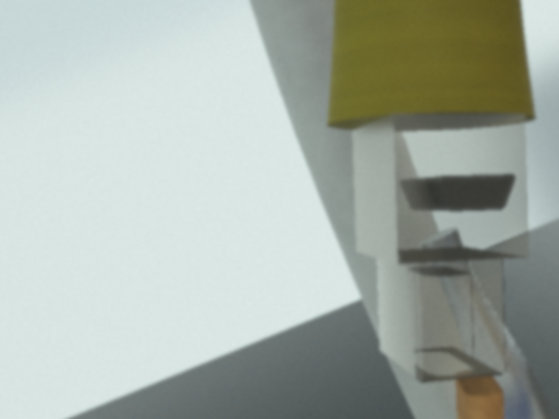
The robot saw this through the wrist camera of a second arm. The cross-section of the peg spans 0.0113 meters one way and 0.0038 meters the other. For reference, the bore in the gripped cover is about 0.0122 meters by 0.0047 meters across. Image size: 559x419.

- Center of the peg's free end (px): (478, 382)
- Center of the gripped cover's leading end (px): (438, 362)
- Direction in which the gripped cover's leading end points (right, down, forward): [0.03, 1.00, 0.03]
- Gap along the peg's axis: 2 mm
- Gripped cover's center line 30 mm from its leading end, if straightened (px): (428, 61)
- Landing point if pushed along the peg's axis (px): (439, 382)
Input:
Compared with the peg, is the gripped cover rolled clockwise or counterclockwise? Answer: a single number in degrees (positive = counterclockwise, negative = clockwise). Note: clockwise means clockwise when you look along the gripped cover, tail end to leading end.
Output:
+11
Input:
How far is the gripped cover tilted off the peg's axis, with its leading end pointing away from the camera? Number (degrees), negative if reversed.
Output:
-1
